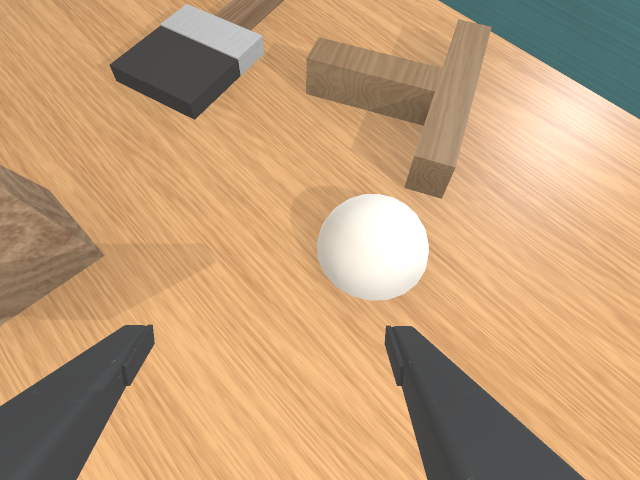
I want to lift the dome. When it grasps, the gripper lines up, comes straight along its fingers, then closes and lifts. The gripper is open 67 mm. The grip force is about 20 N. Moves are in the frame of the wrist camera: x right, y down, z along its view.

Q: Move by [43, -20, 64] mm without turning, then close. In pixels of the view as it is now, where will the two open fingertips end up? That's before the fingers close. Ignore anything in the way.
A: [308, 255] and [463, 257]

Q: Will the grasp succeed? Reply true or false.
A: false
